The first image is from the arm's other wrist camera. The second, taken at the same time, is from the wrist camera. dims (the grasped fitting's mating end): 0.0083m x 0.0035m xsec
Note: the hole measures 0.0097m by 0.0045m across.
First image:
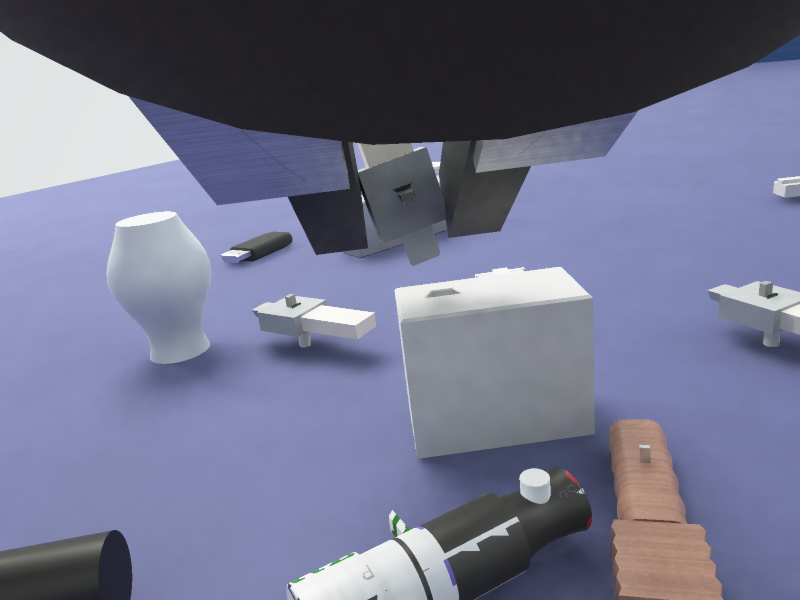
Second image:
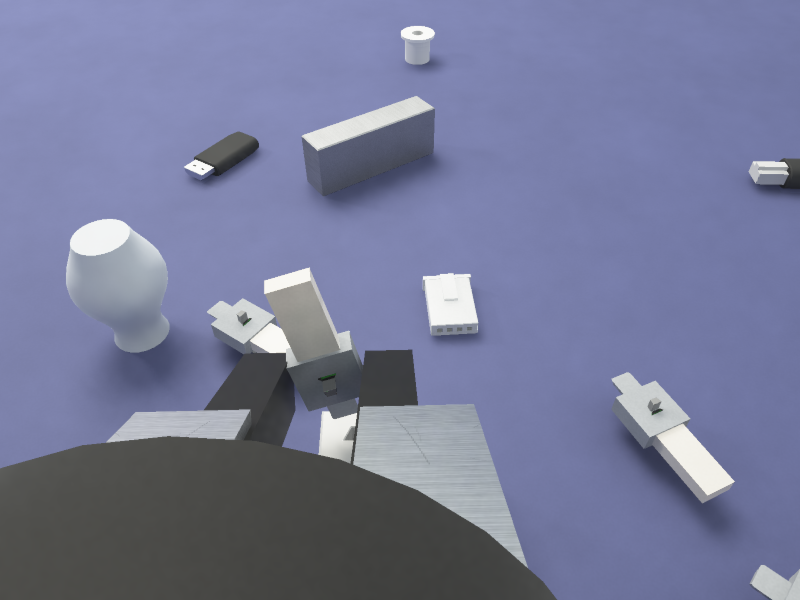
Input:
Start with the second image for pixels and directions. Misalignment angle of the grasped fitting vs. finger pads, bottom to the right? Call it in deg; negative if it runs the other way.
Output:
13
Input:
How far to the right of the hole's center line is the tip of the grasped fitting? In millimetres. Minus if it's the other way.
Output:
-3.5
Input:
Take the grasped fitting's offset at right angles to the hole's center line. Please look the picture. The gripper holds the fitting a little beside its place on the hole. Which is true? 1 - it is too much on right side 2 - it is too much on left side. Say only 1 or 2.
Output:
2
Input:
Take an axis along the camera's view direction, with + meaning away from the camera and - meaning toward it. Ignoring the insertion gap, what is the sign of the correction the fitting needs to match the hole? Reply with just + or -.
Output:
-
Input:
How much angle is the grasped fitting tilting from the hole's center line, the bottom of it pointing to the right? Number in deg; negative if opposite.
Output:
12
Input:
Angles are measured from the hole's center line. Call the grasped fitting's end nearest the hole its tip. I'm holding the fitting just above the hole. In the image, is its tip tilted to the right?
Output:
Yes
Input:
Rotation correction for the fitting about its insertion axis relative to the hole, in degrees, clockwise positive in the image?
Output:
+9
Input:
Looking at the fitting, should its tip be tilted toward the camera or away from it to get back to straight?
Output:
away
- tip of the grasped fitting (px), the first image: (424, 259)
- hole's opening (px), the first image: (443, 292)
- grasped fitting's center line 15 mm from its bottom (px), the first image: (405, 204)
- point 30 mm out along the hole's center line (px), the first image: (431, 176)
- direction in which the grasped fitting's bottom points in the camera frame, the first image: [0.33, 0.91, 0.27]
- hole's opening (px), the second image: (360, 432)
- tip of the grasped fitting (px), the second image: (346, 411)
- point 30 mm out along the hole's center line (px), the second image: (354, 370)
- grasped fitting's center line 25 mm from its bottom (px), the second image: (320, 353)
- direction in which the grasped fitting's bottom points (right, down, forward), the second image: [0.22, 0.74, 0.64]
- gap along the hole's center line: 8.8 mm
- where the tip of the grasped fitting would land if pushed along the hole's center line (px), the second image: (348, 428)
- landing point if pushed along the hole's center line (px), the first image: (428, 292)
